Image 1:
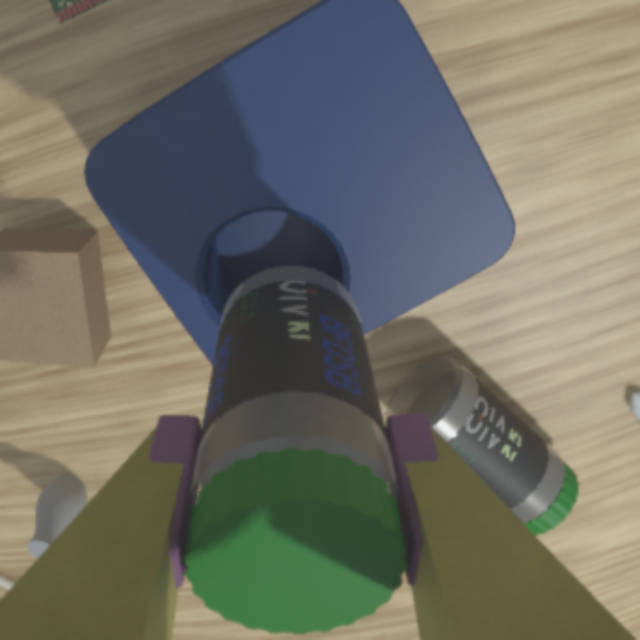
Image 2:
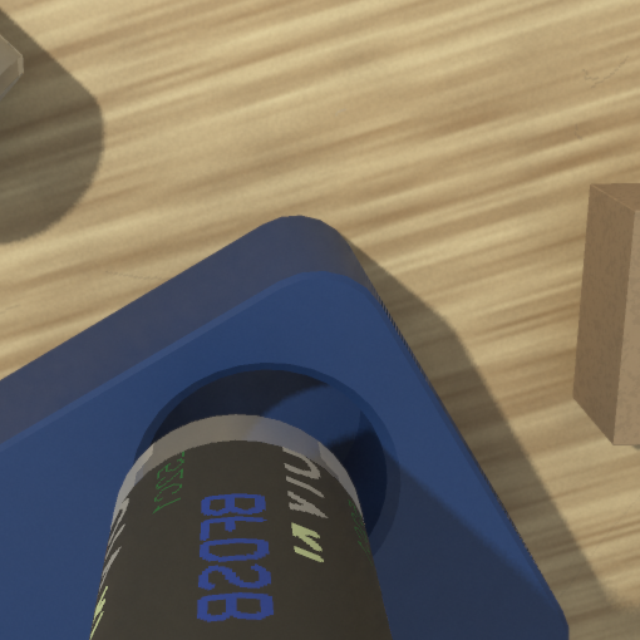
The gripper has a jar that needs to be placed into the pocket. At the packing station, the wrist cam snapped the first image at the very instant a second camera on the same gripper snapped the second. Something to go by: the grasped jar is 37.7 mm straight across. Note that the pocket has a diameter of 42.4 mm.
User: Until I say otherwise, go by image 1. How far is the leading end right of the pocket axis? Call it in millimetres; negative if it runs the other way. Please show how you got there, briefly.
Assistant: Leading end at (290, 326), pocket at (272, 280)
Gap along the axis ≈ 19.9 mm
Pushed straight in, it lands at (291, 294)
Its miss has a component of 20.2 px right
Scale that way ≈ 3.35 px/mm
Offset = 20.2 / 3.35 = 6.0 mm
Answer: 6.0

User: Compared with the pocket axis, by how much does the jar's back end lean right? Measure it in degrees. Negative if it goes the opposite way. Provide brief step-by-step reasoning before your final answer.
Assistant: Leading end at (290, 326)
50 mm back along its center line: (293, 441)
If it were straight, that would be at (285, 441)
The difference has a component of 7.4 px right
At about 4.9 px/mm, that's 7.4 / 4.9 = 1.5 mm
Its back end leans asin(1.5 / 50) = 2° that way, so its leading end points left
Answer: 2

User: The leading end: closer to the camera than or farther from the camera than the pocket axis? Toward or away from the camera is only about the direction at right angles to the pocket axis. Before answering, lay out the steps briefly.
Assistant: Image 1: leading end at (290, 326), pocket at (272, 280)
Image 2: leading end at (237, 523), pocket at (265, 489)
Let g be the gap along the axis, d the offset away from image 1's camera, and s the offset to the right in image 1
s ≈ 6.0 mm
In image 1 it looks 11.9 mm out along the axis: 0.42 g + 0.91 d - 0.03 s = 11.9
In image 2 it looks 4.4 mm out along the axis: 0.46 g - 0.87 d - 0.18 s = 4.4
Solving: g = 19.8 mm, d = 4.2 mm
Answer: Farther
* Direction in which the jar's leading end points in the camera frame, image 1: [0.00, -0.29, 0.96]
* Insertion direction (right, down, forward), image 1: [0.03, -0.29, 0.96]
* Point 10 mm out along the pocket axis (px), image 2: (269, 517)
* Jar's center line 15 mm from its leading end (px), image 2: (238, 575)
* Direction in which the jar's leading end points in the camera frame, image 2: [0.00, -0.29, 0.96]
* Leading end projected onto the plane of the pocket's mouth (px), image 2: (232, 465)
